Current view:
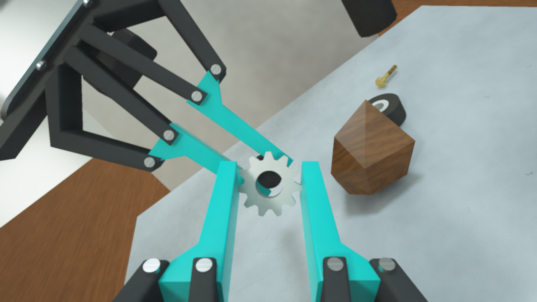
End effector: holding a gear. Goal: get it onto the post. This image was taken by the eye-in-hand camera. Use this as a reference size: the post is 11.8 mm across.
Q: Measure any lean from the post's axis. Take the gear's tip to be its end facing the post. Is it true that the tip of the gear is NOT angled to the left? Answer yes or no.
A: yes

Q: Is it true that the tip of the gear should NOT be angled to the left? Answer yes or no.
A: no

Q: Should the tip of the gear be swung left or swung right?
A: It should be swung left.

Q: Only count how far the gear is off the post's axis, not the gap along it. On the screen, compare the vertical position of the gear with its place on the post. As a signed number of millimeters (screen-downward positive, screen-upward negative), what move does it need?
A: -2.9 mm
